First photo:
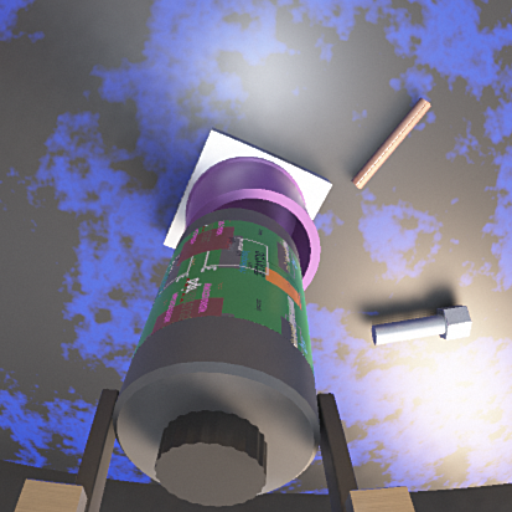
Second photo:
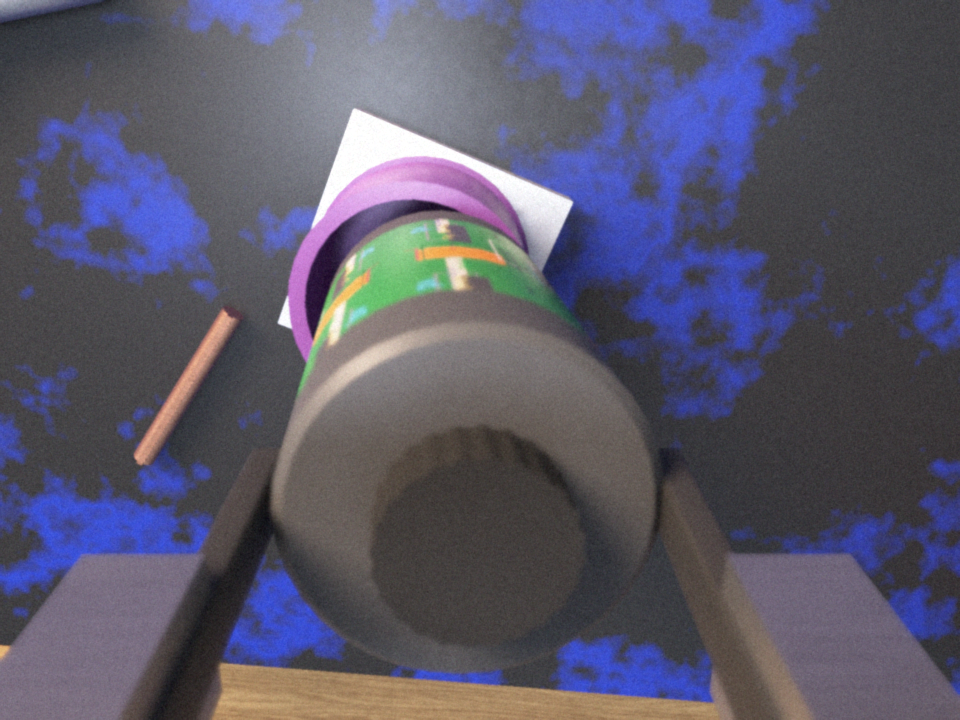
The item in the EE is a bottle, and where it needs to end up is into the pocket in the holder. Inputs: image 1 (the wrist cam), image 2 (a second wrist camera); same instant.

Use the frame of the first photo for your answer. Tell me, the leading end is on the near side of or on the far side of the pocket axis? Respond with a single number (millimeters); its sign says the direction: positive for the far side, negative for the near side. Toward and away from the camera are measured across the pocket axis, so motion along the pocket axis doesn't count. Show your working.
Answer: The first photo: leading end at (236, 266), pocket at (251, 255)
The second photo: leading end at (437, 320), pocket at (412, 307)
Let g be the gap along the axis, d the offset away from the first photo's camera, and s the offset to the right in the first photo
s ≈ -8.2 mm
In the first photo it looks 4.4 mm out along the axis: 0.45 g + 0.89 d + 0.03 s = 4.4
In the second photo it looks 2.2 mm out along the axis: 0.27 g - 0.9 d + 0.33 s = 2.2
Solving: g = 13.2 mm, d = -1.5 mm
Final answer: -1.5

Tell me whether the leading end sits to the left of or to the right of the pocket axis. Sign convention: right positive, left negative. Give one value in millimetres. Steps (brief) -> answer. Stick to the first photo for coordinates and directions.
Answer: Leading end at (236, 266), pocket at (251, 255)
Gap along the axis ≈ 13.3 mm
Pushed straight in, it lands at (235, 254)
Its miss has a component of 15.2 px left
Scale that way ≈ 1.85 px/mm
Offset = 15.2 / 1.85 = 8.2 mm
Final answer: -8.2

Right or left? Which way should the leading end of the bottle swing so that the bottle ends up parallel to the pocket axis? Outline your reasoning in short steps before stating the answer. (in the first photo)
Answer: Leading end at (236, 266)
50 mm back along its center line: (229, 322)
If it were straight, that would be at (239, 322)
The difference has a component of 9.5 px left
At about 2.4 px/mm, that's 9.5 / 2.4 = 4.0 mm
Its back end leans asin(4.0 / 50) = 5° that way, so its leading end points right
Final answer: Left
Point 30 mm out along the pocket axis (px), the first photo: (254, 283)
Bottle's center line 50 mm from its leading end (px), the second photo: (447, 379)
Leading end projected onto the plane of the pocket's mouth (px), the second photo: (439, 308)
